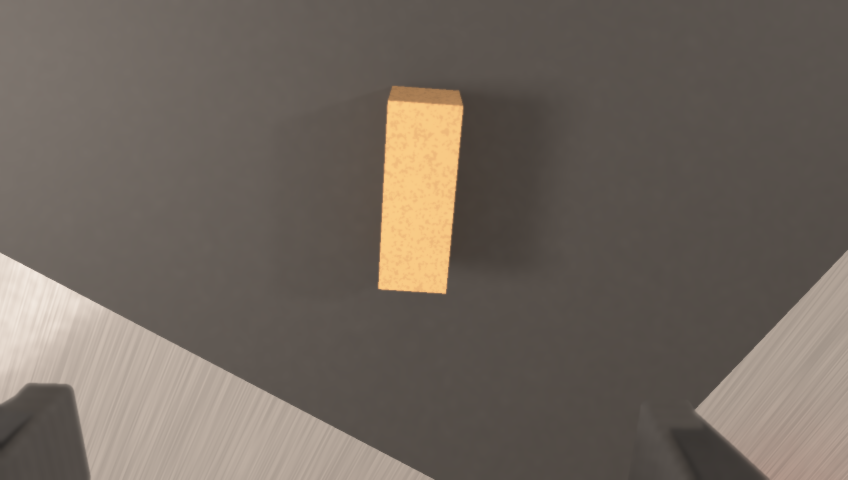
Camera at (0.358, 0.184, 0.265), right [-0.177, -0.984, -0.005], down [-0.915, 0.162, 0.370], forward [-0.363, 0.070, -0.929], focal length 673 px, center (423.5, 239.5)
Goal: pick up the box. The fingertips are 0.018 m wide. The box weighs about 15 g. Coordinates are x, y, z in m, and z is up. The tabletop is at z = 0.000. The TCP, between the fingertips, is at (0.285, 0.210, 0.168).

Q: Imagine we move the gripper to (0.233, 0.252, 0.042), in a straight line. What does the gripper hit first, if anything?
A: Nothing
